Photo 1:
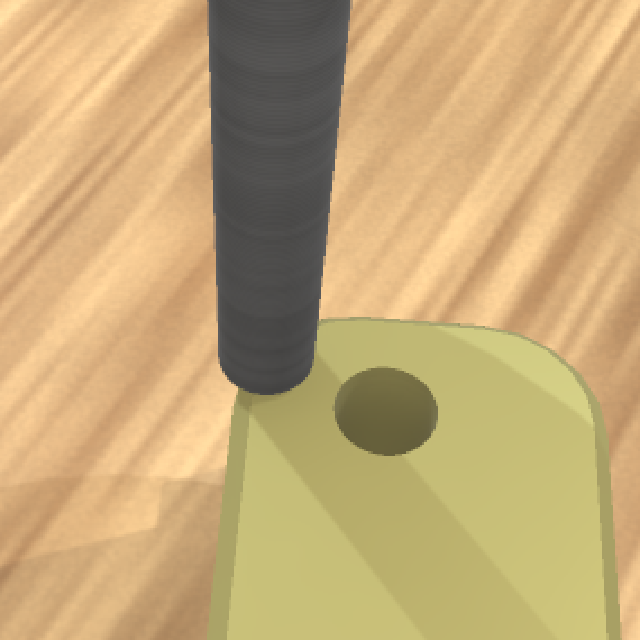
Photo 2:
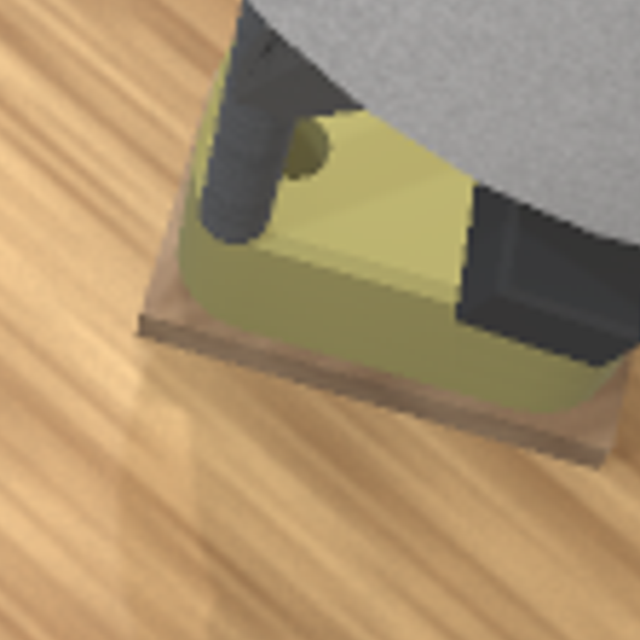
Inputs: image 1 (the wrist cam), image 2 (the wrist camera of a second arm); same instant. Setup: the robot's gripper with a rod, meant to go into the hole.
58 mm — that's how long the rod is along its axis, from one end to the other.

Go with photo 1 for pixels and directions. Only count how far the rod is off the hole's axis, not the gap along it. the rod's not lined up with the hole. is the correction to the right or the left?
to the right
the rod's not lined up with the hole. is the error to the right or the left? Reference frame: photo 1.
to the left
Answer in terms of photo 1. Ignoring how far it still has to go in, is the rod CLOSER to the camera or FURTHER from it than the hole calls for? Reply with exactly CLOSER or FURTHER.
FURTHER
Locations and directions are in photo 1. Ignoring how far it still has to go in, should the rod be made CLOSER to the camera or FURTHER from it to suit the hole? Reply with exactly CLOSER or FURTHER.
CLOSER
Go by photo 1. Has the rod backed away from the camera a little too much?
Yes
